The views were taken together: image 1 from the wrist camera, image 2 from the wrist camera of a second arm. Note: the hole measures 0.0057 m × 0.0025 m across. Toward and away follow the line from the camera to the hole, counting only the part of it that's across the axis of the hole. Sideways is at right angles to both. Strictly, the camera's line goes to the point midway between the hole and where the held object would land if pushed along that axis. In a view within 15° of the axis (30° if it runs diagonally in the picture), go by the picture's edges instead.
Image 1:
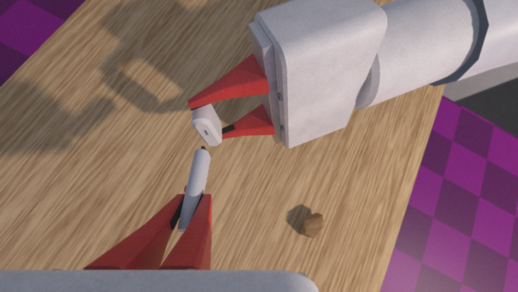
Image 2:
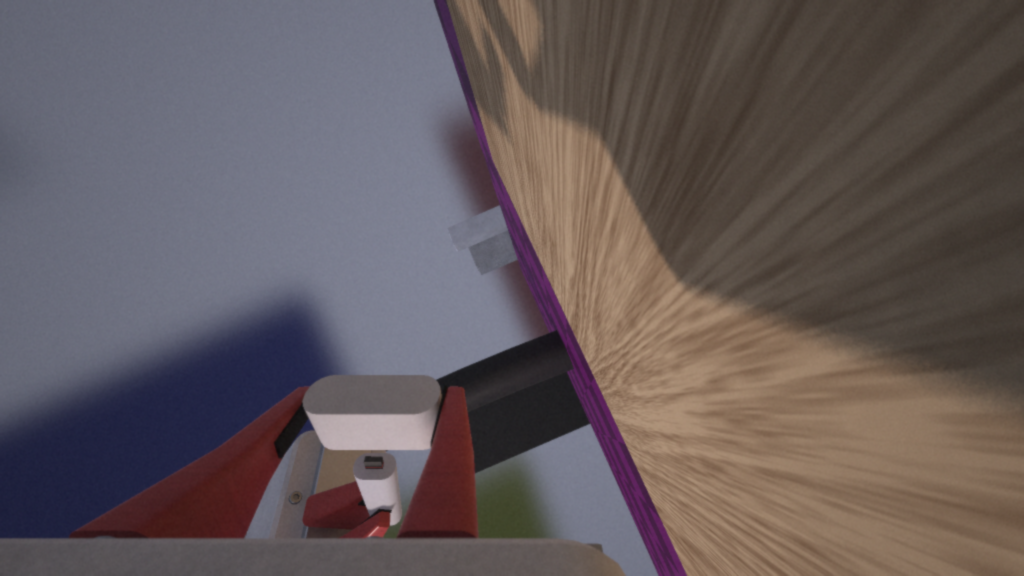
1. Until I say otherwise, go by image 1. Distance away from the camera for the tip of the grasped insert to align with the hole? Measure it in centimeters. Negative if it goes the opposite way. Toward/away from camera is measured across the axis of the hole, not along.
+0.21
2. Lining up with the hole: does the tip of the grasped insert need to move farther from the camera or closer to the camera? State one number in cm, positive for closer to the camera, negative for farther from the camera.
-0.21
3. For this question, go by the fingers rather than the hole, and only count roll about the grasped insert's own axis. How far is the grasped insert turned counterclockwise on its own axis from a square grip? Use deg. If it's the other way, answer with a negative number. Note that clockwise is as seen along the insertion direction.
+5
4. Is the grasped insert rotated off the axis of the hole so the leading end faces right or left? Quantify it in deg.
9° right
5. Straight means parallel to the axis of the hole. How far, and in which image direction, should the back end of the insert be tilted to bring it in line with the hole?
9° to the right
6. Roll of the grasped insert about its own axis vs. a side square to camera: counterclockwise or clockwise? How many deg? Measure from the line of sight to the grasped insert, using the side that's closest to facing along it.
Unclear from this view: probably between 22° clockwise and 33° counterclockwise. I'd look again from closer, or from another side.
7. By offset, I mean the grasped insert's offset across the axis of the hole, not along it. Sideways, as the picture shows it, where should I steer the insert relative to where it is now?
Further right
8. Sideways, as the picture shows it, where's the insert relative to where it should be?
Too far left
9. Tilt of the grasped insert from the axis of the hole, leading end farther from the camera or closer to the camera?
farther
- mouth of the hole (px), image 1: [205, 132]
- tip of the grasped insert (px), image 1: [204, 148]
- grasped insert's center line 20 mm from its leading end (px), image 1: [197, 177]
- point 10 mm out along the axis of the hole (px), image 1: [205, 146]
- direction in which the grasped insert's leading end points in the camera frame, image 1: [0.01, -0.81, 0.58]
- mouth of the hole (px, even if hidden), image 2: [371, 433]
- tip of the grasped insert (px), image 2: [373, 459]
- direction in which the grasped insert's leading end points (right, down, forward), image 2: [0.13, -0.72, -0.68]
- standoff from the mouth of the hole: 1.26 cm
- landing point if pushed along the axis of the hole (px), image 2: [363, 434]
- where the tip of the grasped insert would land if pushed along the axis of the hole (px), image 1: [204, 131]
